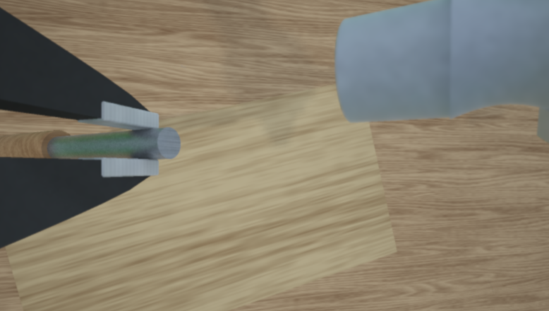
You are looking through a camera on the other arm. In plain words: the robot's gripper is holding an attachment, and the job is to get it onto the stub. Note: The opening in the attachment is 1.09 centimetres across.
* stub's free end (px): [169, 143]
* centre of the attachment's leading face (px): [349, 72]
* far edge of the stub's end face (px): [180, 141]
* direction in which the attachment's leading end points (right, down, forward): [-0.86, -0.01, 0.50]
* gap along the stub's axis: 63.9 mm
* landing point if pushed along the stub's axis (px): [117, 106]
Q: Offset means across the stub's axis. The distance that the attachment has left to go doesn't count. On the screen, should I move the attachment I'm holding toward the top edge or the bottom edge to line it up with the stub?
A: bottom
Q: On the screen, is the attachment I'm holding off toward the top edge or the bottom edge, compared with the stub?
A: top
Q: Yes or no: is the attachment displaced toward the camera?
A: Yes
